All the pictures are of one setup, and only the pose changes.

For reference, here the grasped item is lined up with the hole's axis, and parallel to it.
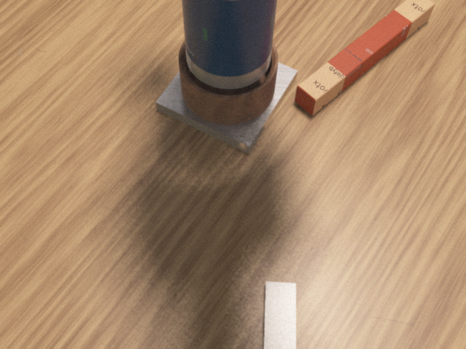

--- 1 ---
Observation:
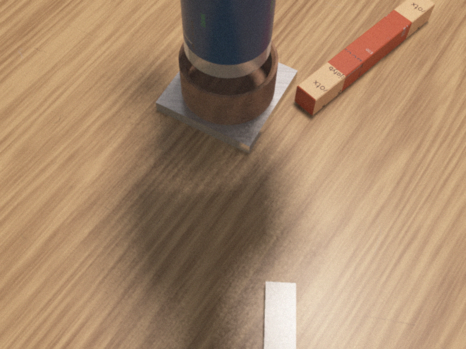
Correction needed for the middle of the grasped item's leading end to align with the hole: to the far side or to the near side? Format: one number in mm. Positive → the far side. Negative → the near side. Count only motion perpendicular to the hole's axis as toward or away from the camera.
0.8
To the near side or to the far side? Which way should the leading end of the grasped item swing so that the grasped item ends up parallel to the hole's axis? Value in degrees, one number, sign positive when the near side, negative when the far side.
0
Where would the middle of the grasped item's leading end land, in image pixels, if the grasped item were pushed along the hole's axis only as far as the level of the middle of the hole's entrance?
(227, 58)

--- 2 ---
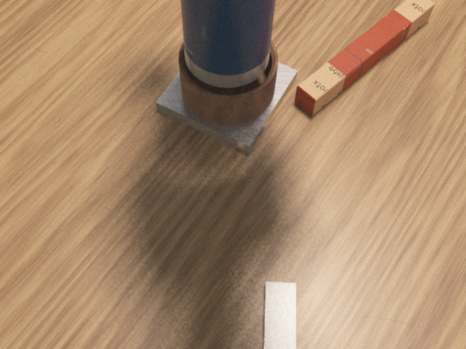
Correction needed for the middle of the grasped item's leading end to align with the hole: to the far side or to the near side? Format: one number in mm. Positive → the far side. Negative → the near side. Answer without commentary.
-0.6
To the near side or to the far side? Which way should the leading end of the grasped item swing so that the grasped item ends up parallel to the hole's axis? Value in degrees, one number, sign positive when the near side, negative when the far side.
0
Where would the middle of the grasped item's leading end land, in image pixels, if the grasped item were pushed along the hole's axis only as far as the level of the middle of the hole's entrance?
(227, 56)

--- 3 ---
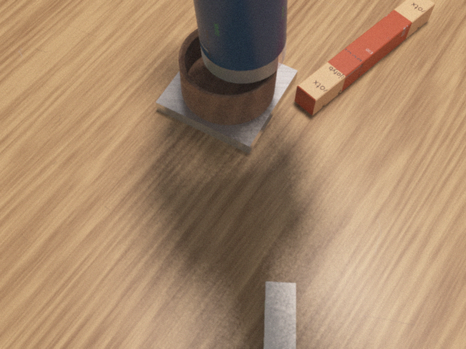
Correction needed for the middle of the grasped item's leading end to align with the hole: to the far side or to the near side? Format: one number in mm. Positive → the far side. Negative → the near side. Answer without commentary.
-3.3
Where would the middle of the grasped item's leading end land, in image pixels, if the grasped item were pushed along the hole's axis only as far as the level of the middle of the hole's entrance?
(243, 54)

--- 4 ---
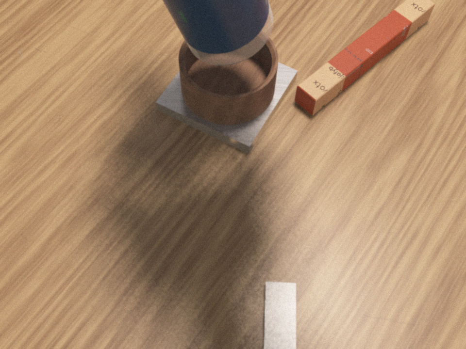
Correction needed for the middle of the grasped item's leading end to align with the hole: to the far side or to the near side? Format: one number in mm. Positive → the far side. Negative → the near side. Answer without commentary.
-0.2
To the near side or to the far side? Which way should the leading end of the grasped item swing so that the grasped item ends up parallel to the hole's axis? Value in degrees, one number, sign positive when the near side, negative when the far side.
6
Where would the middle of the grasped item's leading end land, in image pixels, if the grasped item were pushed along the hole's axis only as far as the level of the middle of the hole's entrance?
(229, 57)

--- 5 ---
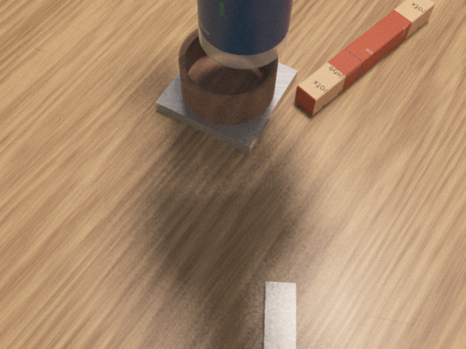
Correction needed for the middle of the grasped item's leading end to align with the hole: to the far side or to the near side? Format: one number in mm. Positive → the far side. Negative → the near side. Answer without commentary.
0.8
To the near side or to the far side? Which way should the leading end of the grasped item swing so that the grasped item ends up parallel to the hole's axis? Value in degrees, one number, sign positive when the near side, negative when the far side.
0
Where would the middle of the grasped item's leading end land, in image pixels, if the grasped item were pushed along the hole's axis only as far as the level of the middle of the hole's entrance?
(242, 59)

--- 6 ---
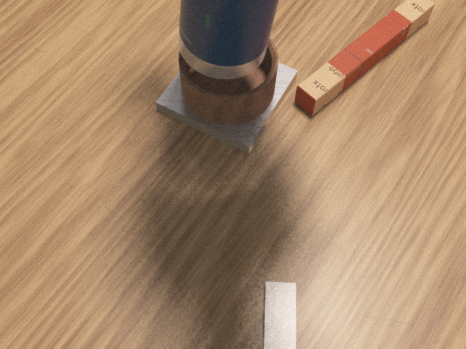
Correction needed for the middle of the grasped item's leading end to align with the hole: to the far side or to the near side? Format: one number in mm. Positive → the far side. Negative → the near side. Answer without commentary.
3.3
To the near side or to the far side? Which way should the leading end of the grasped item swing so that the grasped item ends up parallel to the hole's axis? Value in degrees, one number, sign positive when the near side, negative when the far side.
1
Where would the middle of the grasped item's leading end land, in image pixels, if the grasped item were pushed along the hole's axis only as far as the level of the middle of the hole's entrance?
(221, 61)

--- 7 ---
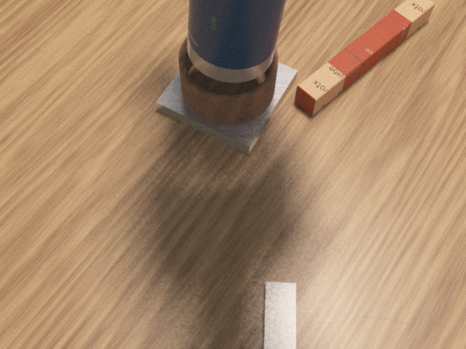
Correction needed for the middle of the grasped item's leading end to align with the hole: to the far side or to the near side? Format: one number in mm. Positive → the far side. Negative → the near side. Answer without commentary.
2.3
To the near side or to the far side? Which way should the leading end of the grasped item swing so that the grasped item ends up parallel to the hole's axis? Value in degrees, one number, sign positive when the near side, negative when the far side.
-1
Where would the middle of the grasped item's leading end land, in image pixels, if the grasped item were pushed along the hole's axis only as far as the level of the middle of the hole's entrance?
(230, 60)
